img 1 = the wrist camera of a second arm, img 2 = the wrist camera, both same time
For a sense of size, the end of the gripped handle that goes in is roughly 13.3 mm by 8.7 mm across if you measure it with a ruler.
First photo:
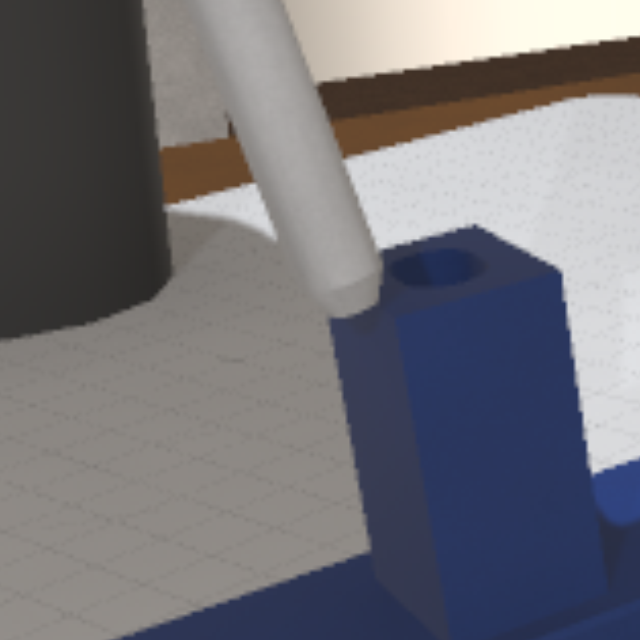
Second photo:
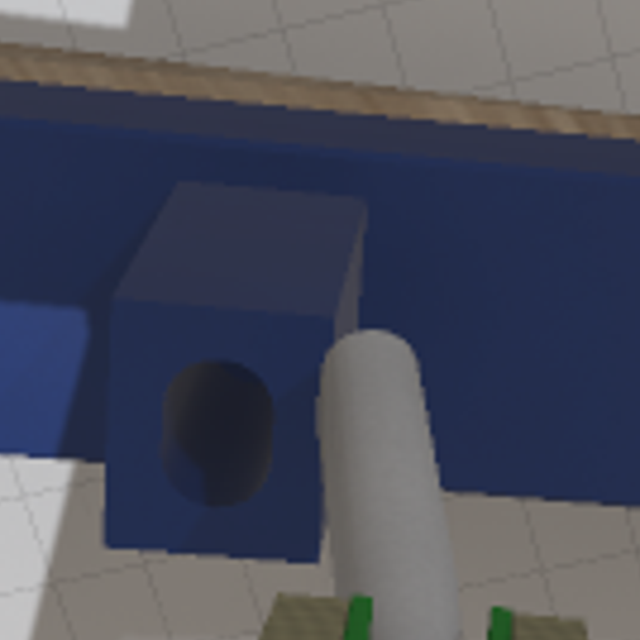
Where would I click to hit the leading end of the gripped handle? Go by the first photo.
(351, 306)
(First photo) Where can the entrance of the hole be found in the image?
(437, 268)
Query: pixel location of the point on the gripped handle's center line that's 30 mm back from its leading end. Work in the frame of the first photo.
(255, 58)
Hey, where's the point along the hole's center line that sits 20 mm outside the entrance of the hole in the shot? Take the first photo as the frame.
(411, 107)
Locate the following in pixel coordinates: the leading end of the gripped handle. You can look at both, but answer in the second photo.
(364, 374)
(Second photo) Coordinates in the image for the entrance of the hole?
(217, 434)
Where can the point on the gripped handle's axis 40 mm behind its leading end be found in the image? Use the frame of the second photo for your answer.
(398, 616)
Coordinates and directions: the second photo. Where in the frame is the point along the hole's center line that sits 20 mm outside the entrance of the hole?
(187, 517)
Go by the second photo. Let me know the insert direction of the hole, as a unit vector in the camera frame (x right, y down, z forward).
[-0.04, -0.32, 0.95]
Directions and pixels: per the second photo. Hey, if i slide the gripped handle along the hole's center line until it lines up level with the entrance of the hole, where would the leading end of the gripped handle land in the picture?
(364, 371)
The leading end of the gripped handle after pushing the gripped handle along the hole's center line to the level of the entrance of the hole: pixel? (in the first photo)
(353, 314)
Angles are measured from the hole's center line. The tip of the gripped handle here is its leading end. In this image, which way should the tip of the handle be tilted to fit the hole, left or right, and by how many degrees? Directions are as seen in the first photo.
Left, 10 degrees
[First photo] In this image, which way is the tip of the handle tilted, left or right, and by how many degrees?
Right, 10 degrees
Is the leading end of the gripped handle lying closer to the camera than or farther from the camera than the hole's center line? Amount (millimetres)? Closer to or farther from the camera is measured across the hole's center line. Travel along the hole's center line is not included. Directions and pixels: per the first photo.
closer, 11 mm
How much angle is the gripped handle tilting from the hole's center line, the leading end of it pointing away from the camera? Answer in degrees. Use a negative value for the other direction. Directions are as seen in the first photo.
-5
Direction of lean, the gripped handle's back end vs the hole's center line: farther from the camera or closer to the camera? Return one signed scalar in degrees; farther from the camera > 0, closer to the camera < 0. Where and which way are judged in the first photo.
+5
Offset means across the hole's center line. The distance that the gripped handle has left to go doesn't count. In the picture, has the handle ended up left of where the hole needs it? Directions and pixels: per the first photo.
Yes
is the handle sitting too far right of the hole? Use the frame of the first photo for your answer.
no
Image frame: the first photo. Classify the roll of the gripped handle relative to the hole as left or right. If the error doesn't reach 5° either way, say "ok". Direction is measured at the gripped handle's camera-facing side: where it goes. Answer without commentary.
ok
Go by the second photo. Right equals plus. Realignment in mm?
-12 mm
